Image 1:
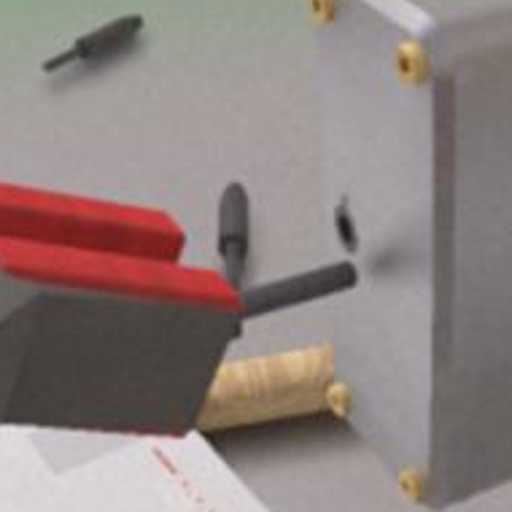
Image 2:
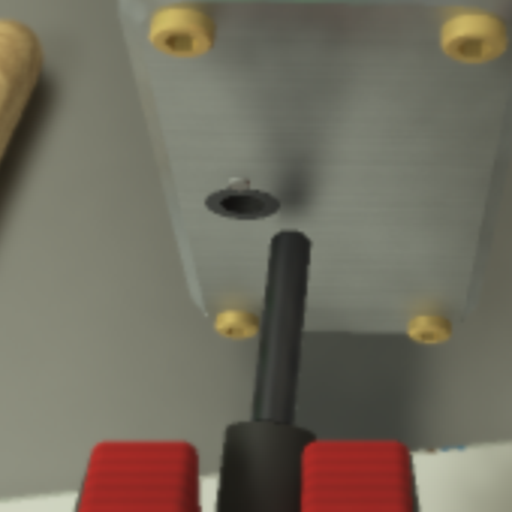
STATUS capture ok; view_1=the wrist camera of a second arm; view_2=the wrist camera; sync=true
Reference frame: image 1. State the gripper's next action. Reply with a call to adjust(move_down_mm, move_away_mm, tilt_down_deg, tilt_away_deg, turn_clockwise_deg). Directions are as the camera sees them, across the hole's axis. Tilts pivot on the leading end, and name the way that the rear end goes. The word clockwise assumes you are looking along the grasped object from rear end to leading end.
adjust(-6.0, 1.5, 1, -3, 0)

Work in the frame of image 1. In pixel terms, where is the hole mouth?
(345, 229)

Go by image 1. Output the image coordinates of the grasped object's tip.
(354, 272)

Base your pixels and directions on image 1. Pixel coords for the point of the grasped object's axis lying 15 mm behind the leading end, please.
(252, 303)

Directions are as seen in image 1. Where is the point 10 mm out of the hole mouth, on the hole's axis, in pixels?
(280, 249)

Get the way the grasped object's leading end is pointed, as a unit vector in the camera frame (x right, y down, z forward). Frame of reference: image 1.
[0.94, -0.27, 0.21]

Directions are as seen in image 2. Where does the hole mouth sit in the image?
(242, 204)

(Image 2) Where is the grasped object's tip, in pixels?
(291, 235)

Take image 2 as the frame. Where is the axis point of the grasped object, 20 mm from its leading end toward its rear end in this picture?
(268, 458)

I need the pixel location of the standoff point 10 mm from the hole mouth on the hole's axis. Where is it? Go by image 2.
(234, 309)

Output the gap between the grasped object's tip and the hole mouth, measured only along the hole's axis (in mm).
1.3 mm

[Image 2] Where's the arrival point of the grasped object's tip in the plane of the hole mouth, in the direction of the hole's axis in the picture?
(292, 222)

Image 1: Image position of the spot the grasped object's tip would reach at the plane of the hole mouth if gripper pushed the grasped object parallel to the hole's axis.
(362, 270)
